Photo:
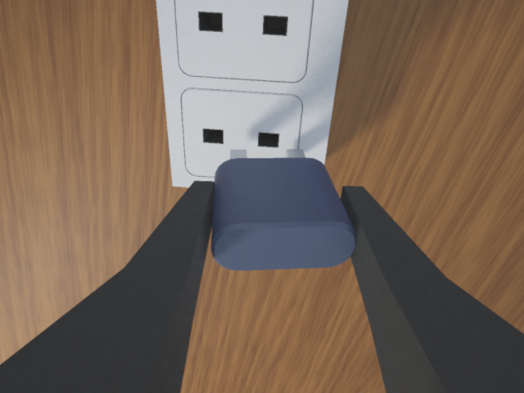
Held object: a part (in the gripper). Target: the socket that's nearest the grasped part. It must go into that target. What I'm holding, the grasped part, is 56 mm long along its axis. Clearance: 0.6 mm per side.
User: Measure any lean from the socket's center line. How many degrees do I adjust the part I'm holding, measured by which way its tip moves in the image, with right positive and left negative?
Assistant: 9°
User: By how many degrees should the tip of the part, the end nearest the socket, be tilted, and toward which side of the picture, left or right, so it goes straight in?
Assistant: 9° to the right
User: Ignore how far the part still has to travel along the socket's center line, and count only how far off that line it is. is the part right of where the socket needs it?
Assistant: yes
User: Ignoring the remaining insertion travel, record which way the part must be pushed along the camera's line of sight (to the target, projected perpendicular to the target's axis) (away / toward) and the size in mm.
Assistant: Toward, 2.3 mm
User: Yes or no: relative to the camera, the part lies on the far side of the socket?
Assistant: Yes
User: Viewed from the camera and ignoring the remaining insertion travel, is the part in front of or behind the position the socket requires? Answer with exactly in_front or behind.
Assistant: behind
